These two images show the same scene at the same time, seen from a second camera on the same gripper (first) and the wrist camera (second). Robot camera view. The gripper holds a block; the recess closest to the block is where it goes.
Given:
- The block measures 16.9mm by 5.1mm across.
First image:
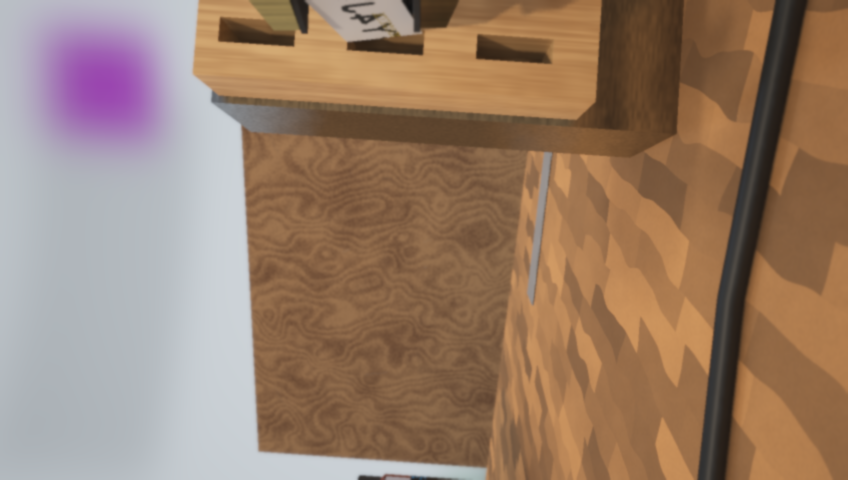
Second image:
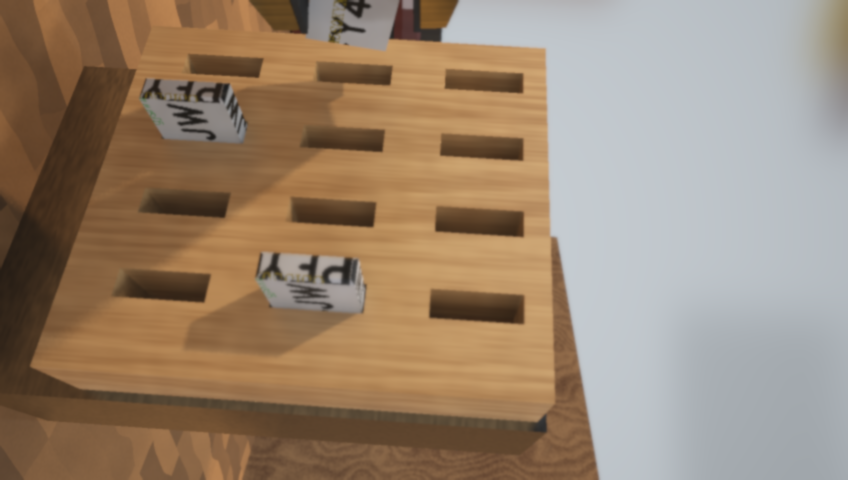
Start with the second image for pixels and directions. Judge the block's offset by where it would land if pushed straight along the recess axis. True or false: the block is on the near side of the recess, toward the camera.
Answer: False
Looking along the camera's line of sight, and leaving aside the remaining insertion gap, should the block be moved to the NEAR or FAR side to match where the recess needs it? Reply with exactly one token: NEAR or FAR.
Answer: NEAR
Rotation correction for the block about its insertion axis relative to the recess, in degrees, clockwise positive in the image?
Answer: +5
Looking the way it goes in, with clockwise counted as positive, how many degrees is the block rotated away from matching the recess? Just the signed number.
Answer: -5
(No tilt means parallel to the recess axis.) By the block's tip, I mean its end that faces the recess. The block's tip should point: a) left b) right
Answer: b
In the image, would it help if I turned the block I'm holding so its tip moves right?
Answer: Yes
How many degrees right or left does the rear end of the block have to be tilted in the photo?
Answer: 13° left.
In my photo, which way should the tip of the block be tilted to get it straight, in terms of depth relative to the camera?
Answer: Toward the camera
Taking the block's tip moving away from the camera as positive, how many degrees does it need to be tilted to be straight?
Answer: -3°
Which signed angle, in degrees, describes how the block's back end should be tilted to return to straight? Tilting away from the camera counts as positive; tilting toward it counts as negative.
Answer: +3°
